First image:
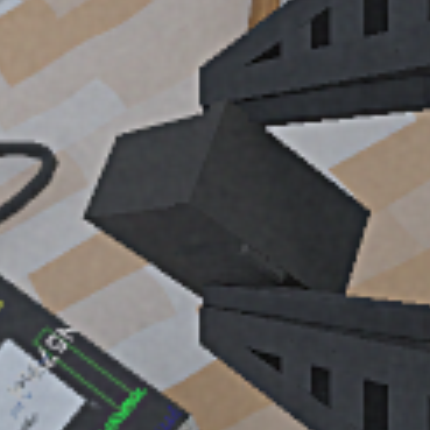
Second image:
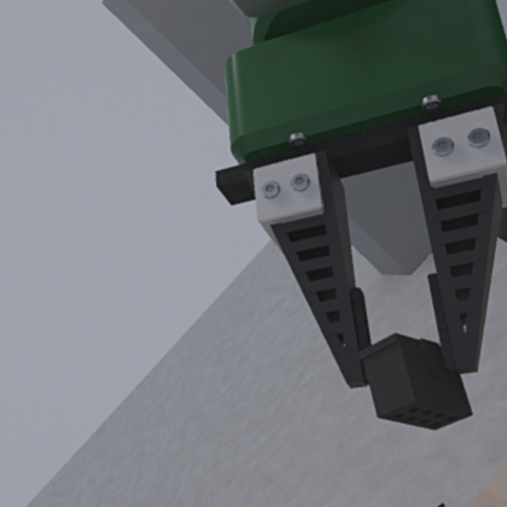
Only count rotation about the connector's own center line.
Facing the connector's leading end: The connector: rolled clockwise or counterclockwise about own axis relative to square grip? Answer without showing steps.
Counterclockwise

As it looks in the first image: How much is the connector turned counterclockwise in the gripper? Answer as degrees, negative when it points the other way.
-31

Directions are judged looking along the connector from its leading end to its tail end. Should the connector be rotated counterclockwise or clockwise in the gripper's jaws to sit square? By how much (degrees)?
31° clockwise

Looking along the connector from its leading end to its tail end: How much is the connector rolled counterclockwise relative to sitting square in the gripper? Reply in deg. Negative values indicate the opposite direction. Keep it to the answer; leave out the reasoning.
31
